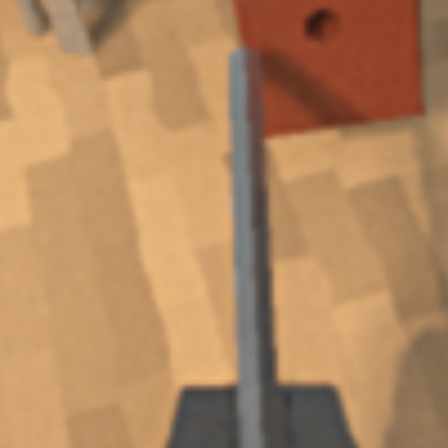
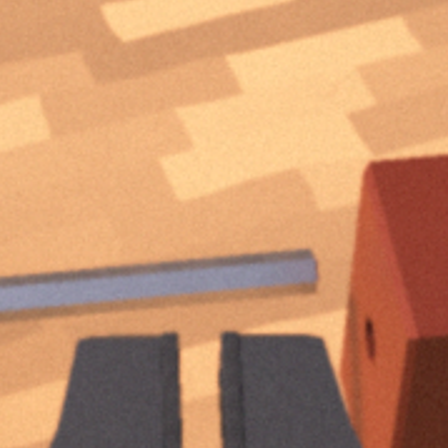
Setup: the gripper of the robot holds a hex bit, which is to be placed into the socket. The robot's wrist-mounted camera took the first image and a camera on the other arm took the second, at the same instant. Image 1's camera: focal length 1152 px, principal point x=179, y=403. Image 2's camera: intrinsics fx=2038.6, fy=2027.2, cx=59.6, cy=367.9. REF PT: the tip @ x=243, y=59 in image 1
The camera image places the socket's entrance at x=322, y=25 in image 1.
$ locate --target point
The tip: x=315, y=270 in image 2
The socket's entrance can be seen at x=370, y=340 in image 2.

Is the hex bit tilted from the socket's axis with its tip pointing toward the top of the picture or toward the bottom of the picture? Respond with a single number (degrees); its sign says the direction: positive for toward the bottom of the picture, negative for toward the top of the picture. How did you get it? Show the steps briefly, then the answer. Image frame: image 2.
Tip at x=315, y=270
30 mm back along its center line: x=49, y=295
If it were straight, that would be at x=49, y=295
The difference has a component of 0.0 px toward the top of the picture
At about 8.9 px/mm, that's 0.0 / 8.9 = 0.0 mm
Its rear end leans asin(0.0 / 30) = 0° that way
Answer: 0
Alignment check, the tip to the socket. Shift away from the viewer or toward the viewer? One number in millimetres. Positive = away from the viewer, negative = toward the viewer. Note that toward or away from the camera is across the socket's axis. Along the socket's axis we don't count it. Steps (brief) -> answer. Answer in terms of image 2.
Image 2: tip at x=315, y=270, socket at x=370, y=340
Image 1: tip at x=243, y=59, socket at x=322, y=25
Let g be the gap along the axis, d the offset away from image 2's camera, and s the offset downward in image 2
s ≈ -8.3 mm
In image 2 it looks 5.4 mm out along the axis: 0.98 g + 0.19 d = 5.4
In image 1 it looks -11.2 mm across the axis (right is positive): -0.64 d + 0.77 s = -11.2
Solving: g = 4.1 mm, d = 7.5 mm
Answer: -7.5
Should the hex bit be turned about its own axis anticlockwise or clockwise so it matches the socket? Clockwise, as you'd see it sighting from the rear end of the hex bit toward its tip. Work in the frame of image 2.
Anticlockwise
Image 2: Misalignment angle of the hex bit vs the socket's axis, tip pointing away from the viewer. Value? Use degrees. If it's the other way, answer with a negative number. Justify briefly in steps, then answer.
If it were straight, the hex bit would be seen about 81° from end-on
It's seen about 81° from end-on
Its rear end leans 81 - 81 = 0°
Answer: 0
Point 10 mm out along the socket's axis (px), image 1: x=327, y=73
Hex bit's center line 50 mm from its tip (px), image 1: x=255, y=345
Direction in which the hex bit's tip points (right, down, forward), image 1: [0.00, -0.82, 0.57]
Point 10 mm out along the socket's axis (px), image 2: x=279, y=348
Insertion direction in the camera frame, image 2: [0.99, -0.09, 0.04]
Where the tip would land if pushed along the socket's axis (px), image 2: x=350, y=267
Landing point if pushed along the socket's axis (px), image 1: x=242, y=41
